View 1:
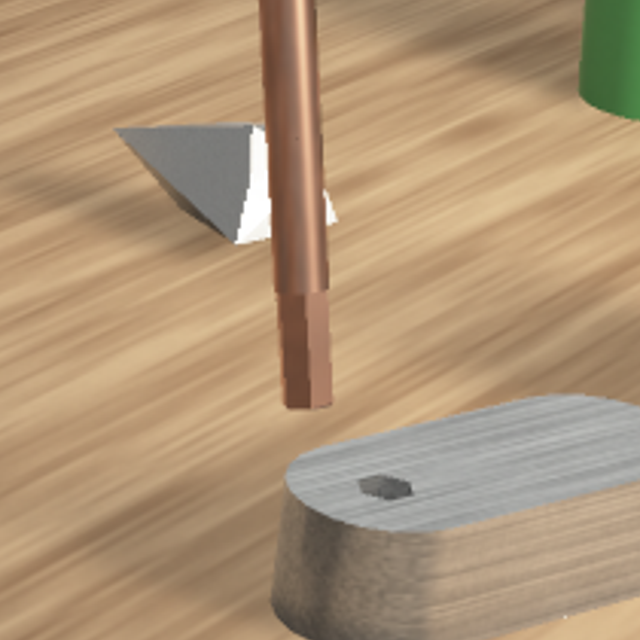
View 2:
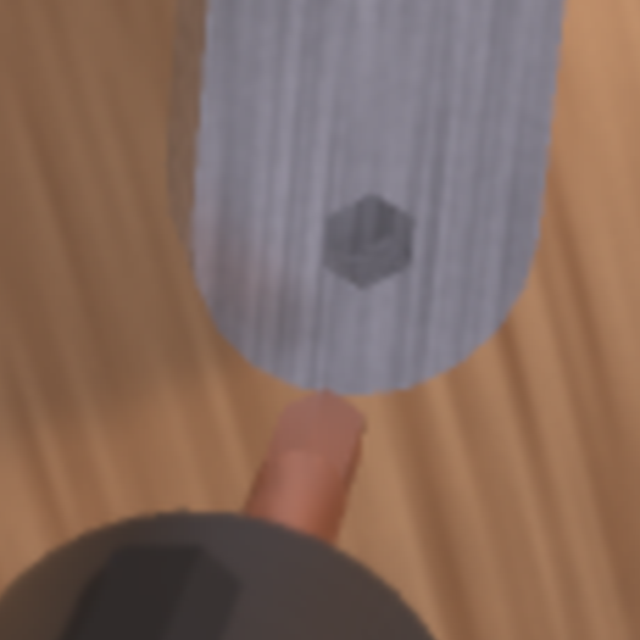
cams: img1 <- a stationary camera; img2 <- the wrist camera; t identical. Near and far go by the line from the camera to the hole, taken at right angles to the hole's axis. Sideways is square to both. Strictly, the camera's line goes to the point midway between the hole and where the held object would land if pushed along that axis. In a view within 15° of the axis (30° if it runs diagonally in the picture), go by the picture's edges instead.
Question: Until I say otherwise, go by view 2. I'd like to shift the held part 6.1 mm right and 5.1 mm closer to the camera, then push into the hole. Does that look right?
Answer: No. Tilt the held part's tail end 13° right and 8° farther from the camera, pivoting on its tip. Then make that move, and push it straight in.
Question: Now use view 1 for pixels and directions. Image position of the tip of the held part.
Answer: (307, 406)
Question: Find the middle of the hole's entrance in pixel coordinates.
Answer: (385, 487)
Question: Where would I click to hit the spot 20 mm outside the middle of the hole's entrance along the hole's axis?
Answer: (414, 272)
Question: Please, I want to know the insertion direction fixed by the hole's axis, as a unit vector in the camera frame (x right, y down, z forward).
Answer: [-0.04, 0.87, 0.48]
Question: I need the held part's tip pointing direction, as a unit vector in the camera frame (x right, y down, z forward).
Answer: [0.09, 0.96, 0.27]
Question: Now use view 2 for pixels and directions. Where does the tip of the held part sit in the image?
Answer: (323, 429)
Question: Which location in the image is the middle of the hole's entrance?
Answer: (368, 241)
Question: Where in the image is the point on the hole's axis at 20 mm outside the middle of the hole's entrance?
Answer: (436, 370)
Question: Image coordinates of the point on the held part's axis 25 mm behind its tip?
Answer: (258, 611)
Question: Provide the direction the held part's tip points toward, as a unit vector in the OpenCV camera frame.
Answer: [0.25, -0.41, 0.88]
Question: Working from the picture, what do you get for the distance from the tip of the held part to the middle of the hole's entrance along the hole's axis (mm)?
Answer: 8.0 mm
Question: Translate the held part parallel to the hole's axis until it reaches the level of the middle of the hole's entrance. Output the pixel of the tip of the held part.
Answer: (300, 376)
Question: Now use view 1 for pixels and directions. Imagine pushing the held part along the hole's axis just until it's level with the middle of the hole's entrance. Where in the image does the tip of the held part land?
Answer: (297, 490)
